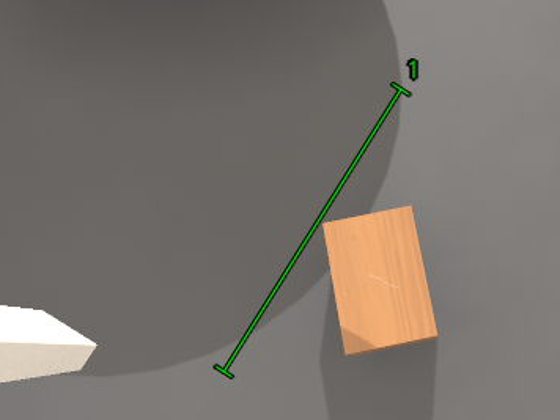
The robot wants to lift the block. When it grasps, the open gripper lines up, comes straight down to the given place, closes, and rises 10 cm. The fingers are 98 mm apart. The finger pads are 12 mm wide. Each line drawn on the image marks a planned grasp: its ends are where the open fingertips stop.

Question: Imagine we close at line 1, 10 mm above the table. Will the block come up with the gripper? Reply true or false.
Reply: false
